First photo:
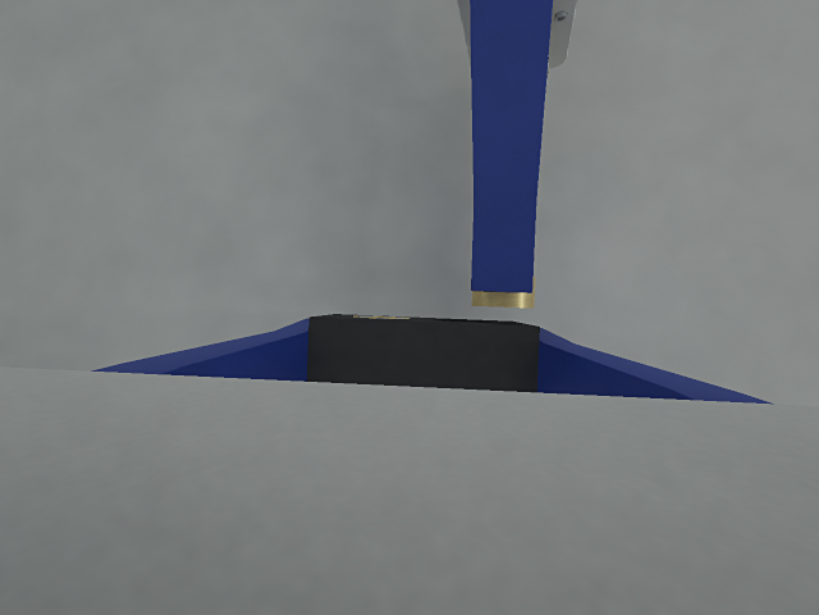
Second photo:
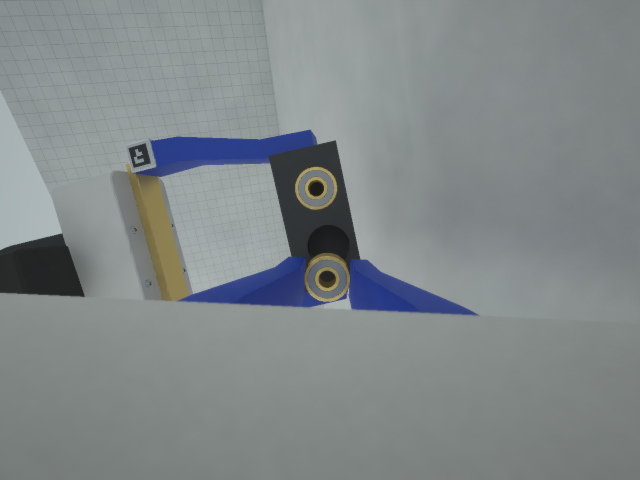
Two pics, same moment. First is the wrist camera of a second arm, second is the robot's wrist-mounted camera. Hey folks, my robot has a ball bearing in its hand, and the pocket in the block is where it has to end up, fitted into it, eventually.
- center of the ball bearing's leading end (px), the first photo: (502, 307)
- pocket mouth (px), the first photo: (463, 320)
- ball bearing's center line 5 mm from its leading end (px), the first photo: (502, 294)
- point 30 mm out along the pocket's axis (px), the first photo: (466, 246)
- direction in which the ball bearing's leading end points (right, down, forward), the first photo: [-0.04, 1.00, 0.01]
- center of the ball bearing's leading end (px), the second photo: (327, 274)
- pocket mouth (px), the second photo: (328, 246)
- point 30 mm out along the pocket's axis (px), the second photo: (328, 253)
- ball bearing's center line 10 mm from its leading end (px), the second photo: (327, 278)
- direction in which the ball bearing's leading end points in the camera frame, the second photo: [0.04, -0.10, 0.99]
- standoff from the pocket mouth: 6.2 mm
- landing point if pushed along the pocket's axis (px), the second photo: (327, 271)
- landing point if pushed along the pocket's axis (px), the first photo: (501, 322)
